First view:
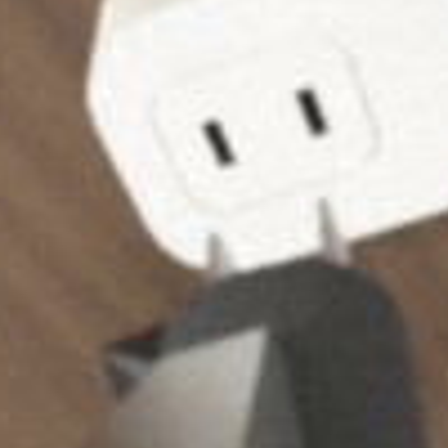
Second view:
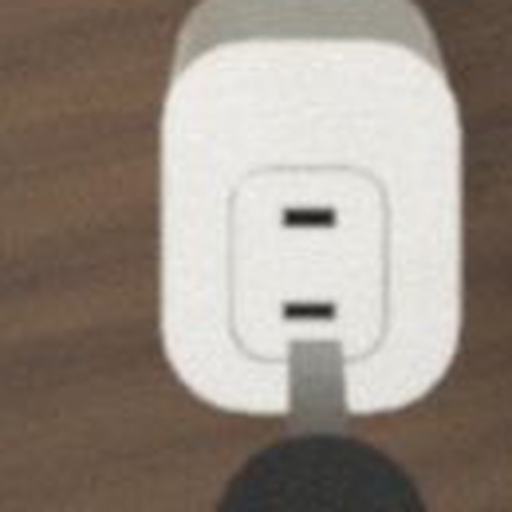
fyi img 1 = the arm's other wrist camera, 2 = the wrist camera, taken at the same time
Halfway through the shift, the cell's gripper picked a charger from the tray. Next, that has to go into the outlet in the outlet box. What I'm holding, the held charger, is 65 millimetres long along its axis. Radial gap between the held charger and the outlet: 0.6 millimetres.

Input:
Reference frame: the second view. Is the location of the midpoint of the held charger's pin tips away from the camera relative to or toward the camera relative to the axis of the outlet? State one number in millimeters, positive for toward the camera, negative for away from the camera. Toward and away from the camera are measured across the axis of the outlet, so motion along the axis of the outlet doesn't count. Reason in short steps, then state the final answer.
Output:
The second view: tip at [314, 398], outlet at [308, 264]
The first view: tip at [276, 234], outlet at [265, 128]
Let g be the gap along the axis, d the offset away from the second view's camera, and s the offset to the right in the second view
s ≈ 0.0 mm
In the second view it looks 12.7 mm out along the axis: 0.55 g + 0.84 d = 12.7
In the first view it looks 0.5 mm across the axis (right is positive): -0.94 d + 0.34 s = 0.5
Solving: g = 23.9 mm, d = -0.5 mm
Answer: 0.5
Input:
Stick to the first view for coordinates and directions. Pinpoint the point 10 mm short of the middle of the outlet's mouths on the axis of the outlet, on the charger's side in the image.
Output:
[267, 169]
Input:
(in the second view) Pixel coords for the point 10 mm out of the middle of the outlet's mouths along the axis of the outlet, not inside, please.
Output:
[311, 315]
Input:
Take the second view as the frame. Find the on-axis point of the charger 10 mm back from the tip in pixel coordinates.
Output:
[317, 472]
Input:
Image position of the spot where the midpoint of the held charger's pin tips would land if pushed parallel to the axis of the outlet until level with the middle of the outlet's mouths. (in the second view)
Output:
[308, 260]
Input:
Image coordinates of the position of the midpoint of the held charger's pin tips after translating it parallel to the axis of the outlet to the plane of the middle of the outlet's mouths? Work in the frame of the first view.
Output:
[269, 126]
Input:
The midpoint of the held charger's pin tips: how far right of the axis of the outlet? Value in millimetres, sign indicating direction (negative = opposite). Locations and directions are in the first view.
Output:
0.5
